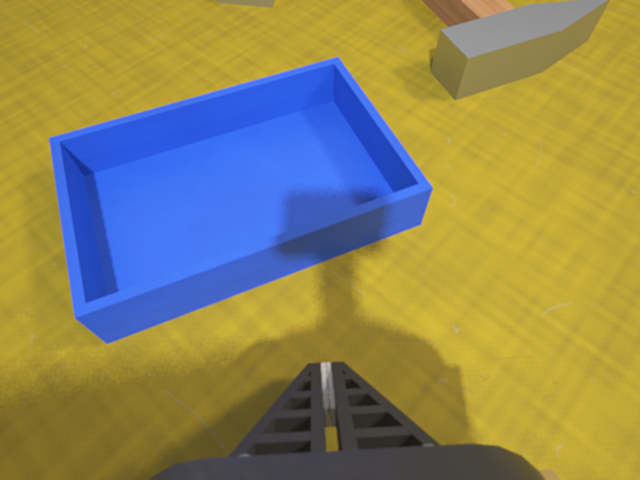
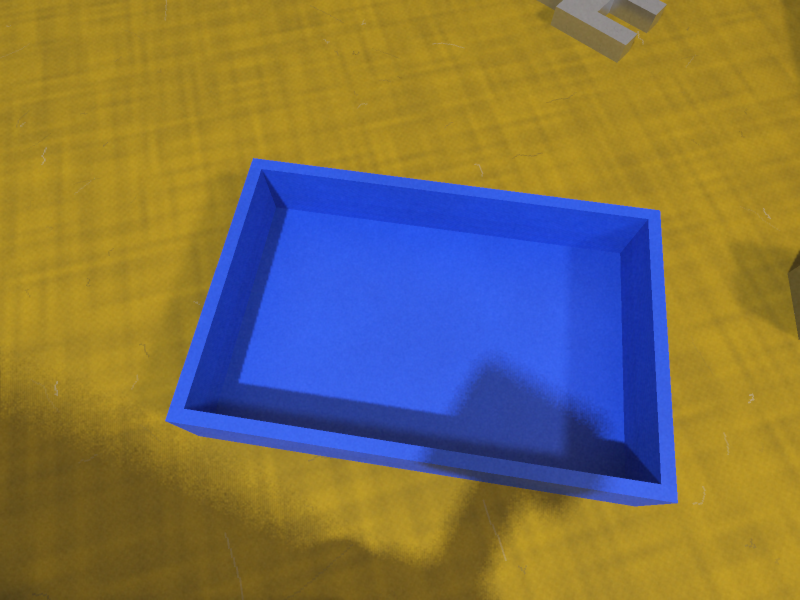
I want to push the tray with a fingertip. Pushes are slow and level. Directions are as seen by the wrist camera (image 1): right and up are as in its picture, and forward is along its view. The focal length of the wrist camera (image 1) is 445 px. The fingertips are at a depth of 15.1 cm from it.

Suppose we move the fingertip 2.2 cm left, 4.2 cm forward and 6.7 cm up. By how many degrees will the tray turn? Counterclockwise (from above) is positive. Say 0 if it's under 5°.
11
